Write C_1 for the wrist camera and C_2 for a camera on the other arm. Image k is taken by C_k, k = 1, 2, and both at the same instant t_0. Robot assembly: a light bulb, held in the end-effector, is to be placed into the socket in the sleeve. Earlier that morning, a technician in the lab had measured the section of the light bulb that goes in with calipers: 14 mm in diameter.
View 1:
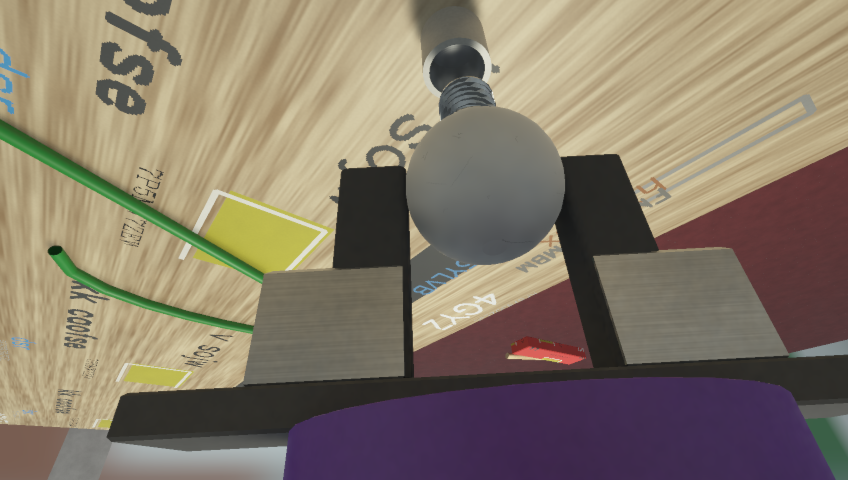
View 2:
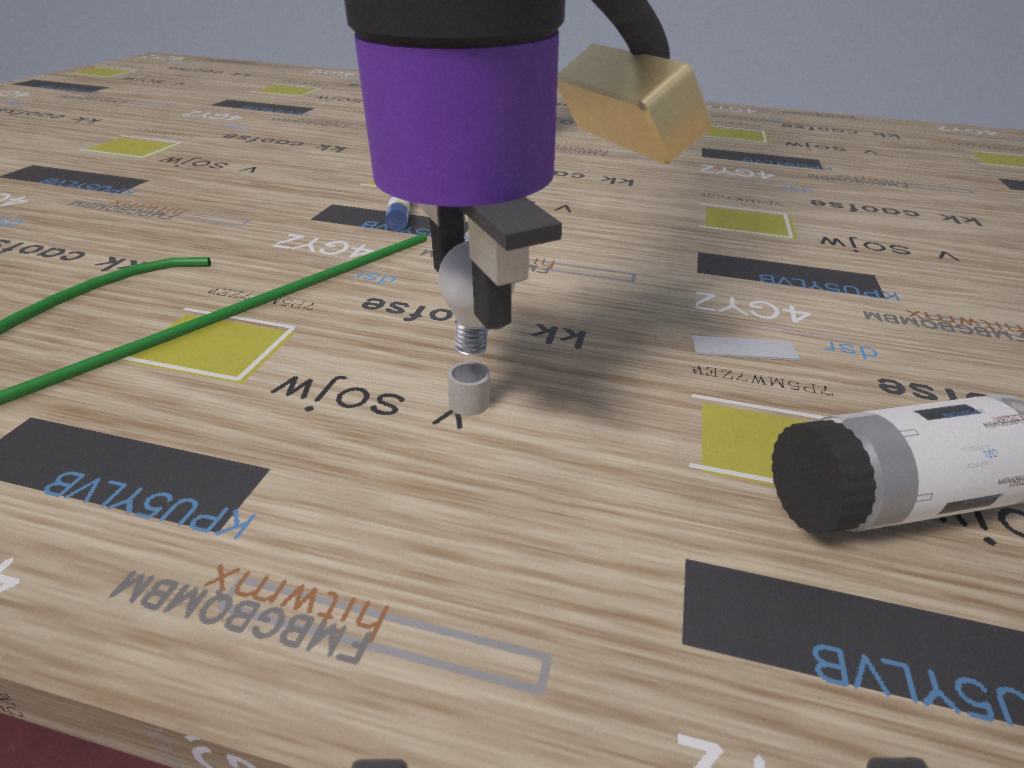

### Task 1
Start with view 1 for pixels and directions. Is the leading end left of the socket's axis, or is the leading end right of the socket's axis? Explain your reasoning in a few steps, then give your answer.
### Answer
Leading end at (465, 101), socket at (457, 71)
Gap along the axis ≈ 13.3 mm
Pushed straight in, it lands at (460, 70)
Its miss has a component of 3.7 px right
Scale that way ≈ 3.74 px/mm
Offset = 3.7 / 3.74 = 1.0 mm
Final answer: Right

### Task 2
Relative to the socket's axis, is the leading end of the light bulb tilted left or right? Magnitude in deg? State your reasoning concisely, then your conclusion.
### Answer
Leading end at (465, 101)
30 mm back along its center line: (481, 181)
If it were straight, that would be at (480, 190)
The difference has a component of 2.8 px right
At about 4.94 px/mm, that's 2.8 / 4.94 = 0.6 mm
Its back end leans asin(0.6 / 30) = 1° that way, so its leading end points left
Final answer: Left, 1°

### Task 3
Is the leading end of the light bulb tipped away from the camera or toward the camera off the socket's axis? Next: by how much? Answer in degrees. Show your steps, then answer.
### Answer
Leading end at (465, 101)
30 mm back along its center line: (481, 181)
If it were straight, that would be at (480, 190)
The difference has a component of 8.4 px toward the camera
At about 3.25 px/mm, that's 8.4 / 3.25 = 2.6 mm
Its back end leans asin(2.6 / 30) = 5° that way, so its leading end points away from the camera
Final answer: Away, 5°
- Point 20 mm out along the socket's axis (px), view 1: (464, 119)
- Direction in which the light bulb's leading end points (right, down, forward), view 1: [-0.04, -0.77, 0.64]
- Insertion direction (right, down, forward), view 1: [-0.04, -0.82, 0.57]
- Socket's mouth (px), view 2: (469, 373)
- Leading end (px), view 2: (470, 348)
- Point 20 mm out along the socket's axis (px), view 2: (468, 333)
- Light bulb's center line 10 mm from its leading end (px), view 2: (472, 327)
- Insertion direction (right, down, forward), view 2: [-0.04, 0.82, 0.58]
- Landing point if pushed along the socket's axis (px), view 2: (470, 374)

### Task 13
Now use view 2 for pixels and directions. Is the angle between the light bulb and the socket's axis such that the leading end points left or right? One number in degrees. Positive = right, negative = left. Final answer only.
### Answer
-5

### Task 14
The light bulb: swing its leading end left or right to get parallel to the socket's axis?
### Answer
Right
